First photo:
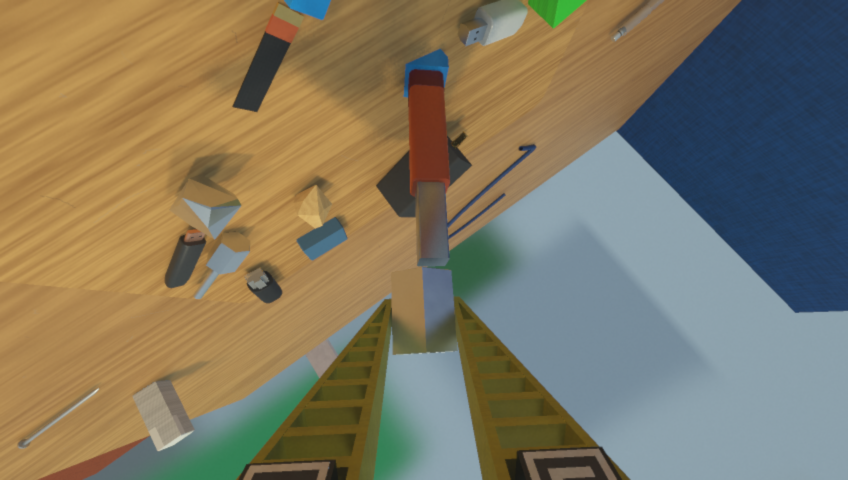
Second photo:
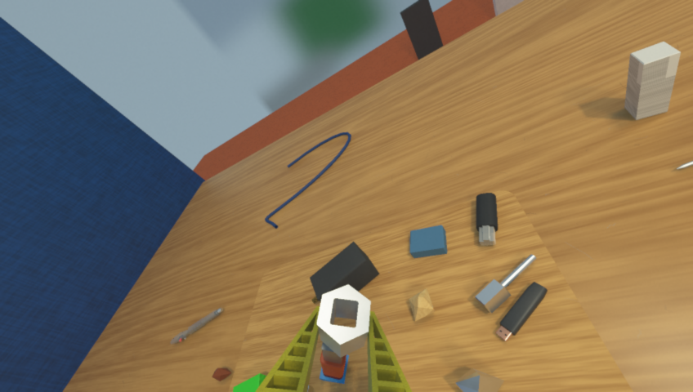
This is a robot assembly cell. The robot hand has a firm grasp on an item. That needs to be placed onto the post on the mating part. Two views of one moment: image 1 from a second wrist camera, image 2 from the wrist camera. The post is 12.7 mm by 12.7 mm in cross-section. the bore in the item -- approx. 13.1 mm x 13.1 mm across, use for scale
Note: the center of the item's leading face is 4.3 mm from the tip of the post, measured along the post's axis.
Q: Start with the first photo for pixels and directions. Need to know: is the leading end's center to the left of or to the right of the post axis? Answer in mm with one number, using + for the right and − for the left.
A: -5.4
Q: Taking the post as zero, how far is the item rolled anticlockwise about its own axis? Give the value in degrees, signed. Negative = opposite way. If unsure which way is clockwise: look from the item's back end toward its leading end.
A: 3.4
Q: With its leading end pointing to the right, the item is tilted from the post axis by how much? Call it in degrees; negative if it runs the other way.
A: -1.1
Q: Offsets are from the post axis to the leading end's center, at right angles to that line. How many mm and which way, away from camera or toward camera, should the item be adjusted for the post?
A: 4.8 mm toward the camera.
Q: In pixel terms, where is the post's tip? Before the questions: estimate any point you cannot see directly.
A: (432, 262)
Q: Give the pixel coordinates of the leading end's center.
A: (420, 275)
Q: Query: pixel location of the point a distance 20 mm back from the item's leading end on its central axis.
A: (423, 321)
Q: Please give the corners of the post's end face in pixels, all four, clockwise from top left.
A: (419, 258), (450, 258), (445, 266), (416, 266)
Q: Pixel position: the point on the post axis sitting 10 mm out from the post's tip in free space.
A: (433, 285)
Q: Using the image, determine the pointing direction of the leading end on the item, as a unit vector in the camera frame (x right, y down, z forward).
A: [-0.06, -0.94, 0.33]
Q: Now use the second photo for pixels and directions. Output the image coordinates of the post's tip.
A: (334, 339)
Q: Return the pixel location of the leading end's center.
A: (344, 329)
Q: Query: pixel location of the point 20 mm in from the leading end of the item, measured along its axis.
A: (344, 319)
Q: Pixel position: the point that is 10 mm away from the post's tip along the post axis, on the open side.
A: (334, 335)
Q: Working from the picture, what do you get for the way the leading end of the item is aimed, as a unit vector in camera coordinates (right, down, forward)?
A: [-0.03, 0.65, 0.76]
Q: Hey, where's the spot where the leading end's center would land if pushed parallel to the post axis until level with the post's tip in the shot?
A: (343, 331)
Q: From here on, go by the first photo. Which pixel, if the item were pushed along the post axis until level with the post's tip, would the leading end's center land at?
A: (420, 265)
